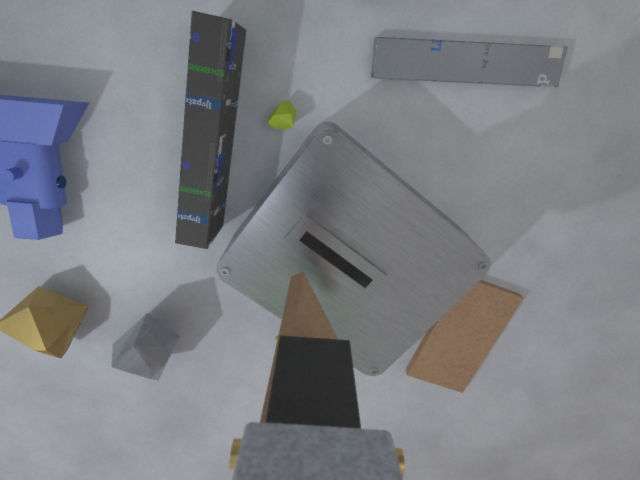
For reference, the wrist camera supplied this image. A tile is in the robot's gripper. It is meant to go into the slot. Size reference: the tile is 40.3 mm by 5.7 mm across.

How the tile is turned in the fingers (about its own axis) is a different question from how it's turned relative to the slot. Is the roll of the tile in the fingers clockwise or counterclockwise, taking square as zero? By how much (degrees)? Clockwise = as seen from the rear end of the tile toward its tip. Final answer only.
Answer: counterclockwise, 28°
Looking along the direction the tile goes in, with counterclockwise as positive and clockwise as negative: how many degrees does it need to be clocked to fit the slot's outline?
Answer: 28°
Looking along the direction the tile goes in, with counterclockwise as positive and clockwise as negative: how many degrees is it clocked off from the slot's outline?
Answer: -28°
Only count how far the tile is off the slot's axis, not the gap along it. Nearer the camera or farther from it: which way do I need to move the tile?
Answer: Nearer the camera.
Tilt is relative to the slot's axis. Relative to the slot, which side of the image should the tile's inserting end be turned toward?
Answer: Left
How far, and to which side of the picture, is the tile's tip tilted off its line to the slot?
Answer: 3° to the right
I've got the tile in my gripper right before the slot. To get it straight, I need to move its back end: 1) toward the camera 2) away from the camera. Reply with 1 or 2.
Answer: 1
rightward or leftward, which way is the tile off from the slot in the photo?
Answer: leftward
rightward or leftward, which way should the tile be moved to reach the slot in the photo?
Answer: rightward
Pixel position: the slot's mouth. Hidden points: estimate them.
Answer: (336, 260)
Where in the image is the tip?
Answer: (316, 310)
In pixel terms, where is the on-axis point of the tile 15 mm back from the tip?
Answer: (314, 332)
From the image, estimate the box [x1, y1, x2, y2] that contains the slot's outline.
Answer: [298, 230, 373, 288]
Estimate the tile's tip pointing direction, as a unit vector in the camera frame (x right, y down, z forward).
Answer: [0.05, -0.45, 0.89]
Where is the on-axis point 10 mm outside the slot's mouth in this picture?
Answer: (337, 269)
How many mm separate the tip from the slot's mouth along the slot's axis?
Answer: 22 mm
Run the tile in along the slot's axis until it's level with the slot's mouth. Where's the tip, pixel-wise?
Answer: (317, 286)
